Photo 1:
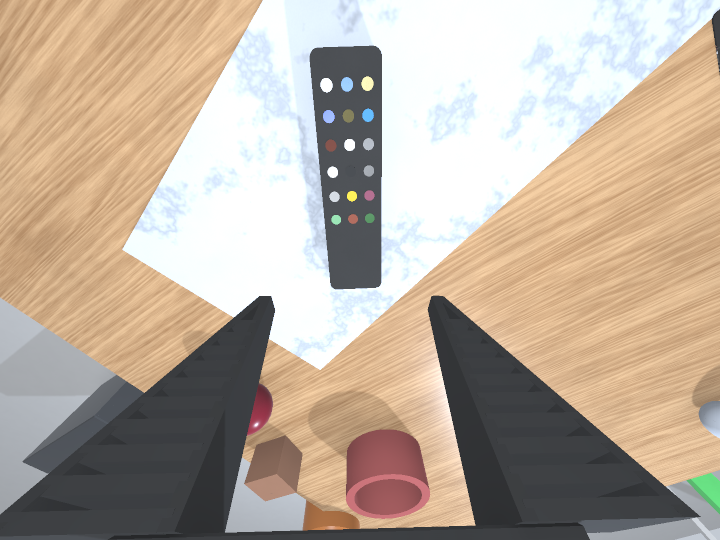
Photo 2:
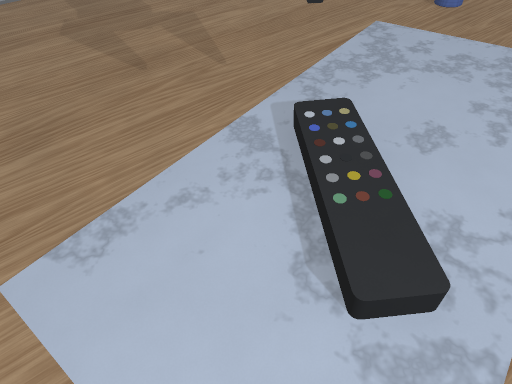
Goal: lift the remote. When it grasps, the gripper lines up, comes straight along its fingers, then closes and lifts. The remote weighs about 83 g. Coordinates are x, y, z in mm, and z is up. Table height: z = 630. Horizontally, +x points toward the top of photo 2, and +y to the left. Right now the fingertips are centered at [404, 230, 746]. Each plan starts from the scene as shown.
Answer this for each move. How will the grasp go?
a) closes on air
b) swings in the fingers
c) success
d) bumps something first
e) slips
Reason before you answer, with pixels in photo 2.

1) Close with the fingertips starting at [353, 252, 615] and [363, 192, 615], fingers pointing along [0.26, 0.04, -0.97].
Open fingertips: [329, 333] and [451, 309]
Their height above the table: -15 mm
Way in: a finger hits the table at [472, 310].
Answer: d

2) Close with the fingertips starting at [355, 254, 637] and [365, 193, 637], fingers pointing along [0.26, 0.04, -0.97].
Open fingertips: [330, 307] and [463, 282]
Their height above the table: 7 mm
Way in: clear.
The fingers overlap it by 11 mm from their tips.
Width at the pads: 40 mm
Once gripped, the pads press on it head-on.
Weight: about 83 g
Center of mass: [349, 181]
The pads can hold that.
Answer: c

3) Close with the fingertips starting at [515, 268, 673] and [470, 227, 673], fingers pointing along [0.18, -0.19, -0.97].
Open fingertips: [279, 60] and [354, 92]
Their height above the table: 43 mm
Way in: clear.
Between the pads: nothing. They close 26 mm short of it.
Answer: a
